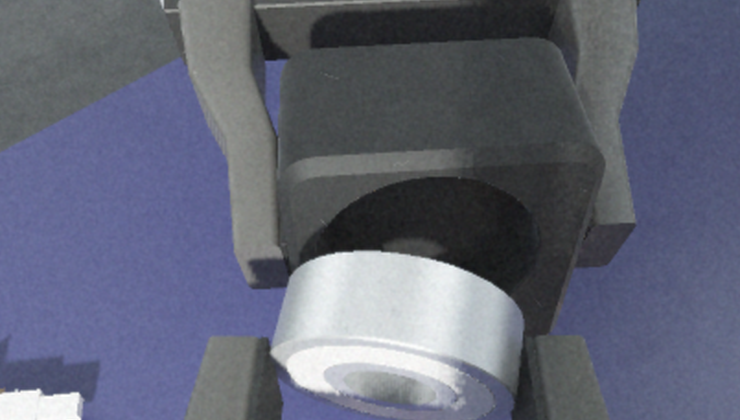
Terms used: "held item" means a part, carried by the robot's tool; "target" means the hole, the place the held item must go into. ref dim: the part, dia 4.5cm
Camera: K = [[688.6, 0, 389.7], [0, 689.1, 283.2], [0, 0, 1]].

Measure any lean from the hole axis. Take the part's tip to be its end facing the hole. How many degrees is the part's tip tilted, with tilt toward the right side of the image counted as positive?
16°
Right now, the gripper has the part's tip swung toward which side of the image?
Right
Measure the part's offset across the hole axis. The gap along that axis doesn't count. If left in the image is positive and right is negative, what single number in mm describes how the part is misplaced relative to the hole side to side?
+5.9 mm
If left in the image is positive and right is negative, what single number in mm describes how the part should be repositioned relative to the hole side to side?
-5.9 mm
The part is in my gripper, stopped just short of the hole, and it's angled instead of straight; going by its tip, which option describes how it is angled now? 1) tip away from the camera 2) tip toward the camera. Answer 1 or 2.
2
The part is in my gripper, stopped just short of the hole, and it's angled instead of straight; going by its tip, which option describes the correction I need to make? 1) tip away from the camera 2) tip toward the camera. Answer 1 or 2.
1
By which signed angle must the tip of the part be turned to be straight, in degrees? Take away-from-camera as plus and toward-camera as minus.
+10°
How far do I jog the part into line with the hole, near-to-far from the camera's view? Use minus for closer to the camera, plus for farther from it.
+2.1 mm
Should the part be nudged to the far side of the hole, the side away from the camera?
Yes
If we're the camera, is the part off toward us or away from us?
toward us
